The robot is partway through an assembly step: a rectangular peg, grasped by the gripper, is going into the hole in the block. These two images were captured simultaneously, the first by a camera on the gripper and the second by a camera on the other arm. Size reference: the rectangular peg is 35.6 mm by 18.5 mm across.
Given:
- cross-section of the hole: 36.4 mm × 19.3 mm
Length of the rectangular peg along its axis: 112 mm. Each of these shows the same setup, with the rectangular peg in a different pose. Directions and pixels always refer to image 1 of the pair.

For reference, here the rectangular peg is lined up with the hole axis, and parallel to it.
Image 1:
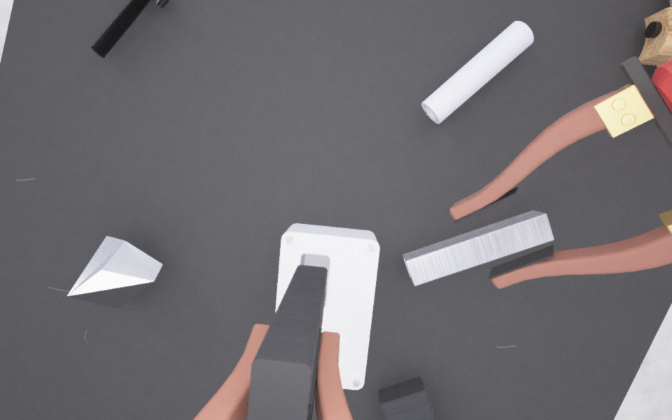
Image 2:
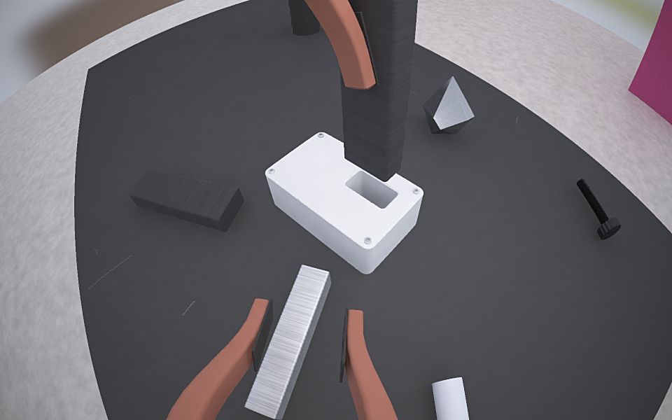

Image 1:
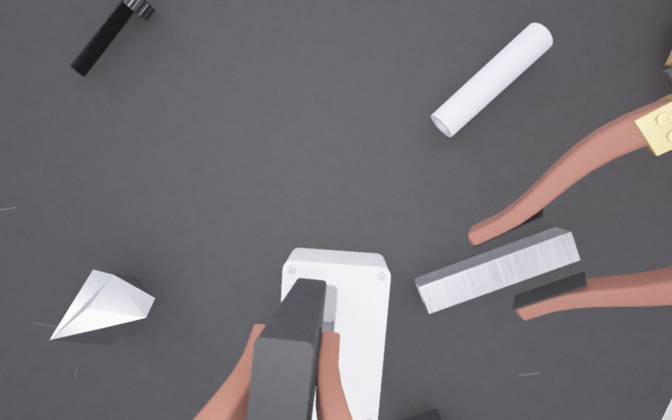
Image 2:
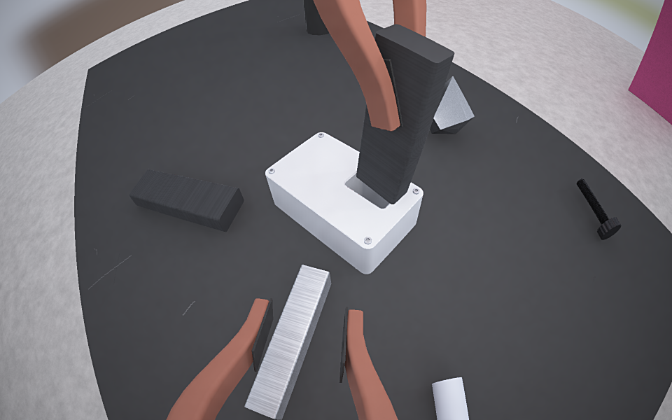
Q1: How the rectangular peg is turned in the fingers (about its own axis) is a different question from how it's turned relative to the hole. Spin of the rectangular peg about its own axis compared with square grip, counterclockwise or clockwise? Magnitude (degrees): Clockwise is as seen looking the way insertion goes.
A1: 0.0°

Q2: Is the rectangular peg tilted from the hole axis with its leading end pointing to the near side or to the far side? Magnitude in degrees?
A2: far side, 7.3°

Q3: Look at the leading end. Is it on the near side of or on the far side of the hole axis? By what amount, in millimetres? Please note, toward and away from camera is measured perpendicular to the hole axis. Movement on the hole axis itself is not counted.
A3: near side, 3.6 mm

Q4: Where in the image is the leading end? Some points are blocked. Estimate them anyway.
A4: [308, 308]

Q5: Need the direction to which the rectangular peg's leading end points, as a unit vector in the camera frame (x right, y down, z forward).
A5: [0.02, 0.00, 1.00]

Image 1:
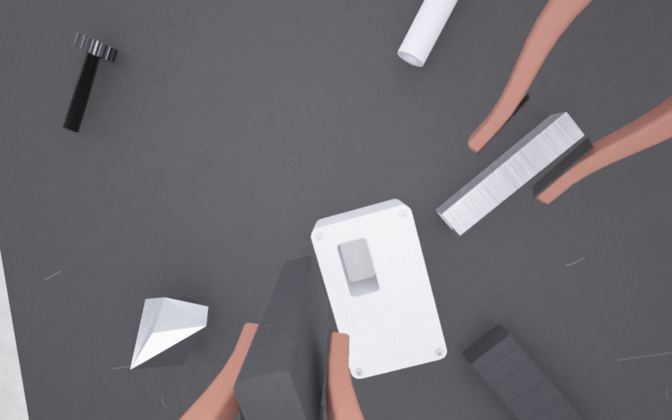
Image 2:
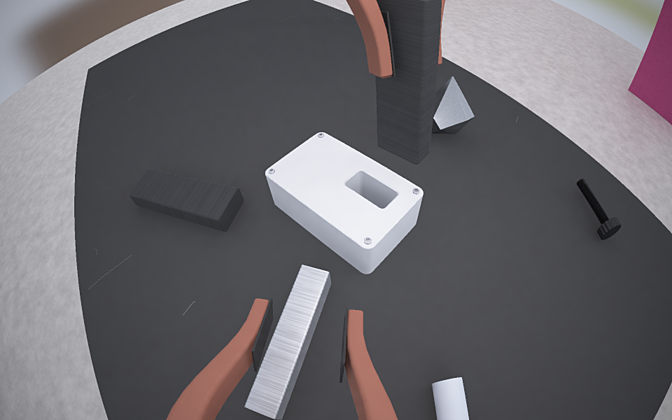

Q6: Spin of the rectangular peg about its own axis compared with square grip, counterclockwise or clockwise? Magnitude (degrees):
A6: counterclockwise, 21.8°

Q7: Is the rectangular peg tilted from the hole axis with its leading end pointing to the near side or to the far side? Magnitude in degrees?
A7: near side, 3.5°

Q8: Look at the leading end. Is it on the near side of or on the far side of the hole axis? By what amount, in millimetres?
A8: far side, 8.6 mm

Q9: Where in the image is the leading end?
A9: [305, 285]

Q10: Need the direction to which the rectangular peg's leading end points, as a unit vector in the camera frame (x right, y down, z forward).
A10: [0.01, -0.21, 0.98]

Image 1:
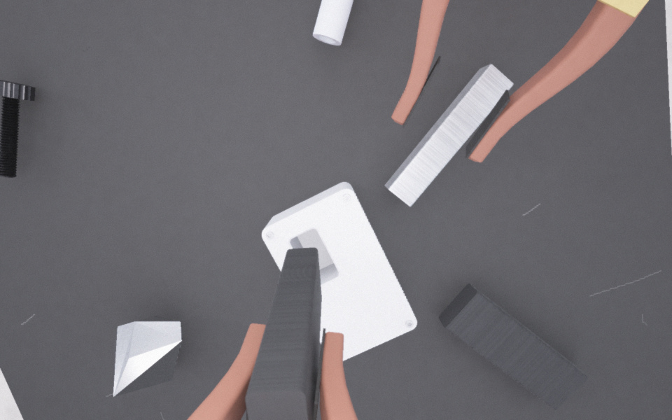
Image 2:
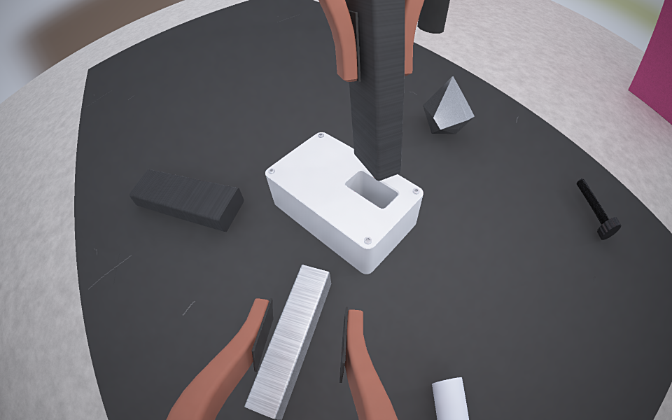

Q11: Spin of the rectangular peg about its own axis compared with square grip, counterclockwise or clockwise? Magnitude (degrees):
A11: counterclockwise, 8.9°

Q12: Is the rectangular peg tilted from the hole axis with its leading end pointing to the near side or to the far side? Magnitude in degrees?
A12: near side, 6.3°

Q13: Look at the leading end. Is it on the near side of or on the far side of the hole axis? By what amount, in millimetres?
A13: far side, 4.7 mm

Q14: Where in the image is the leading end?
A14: [304, 275]

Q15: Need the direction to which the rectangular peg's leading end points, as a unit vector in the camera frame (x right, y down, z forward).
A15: [0.00, -0.31, 0.95]
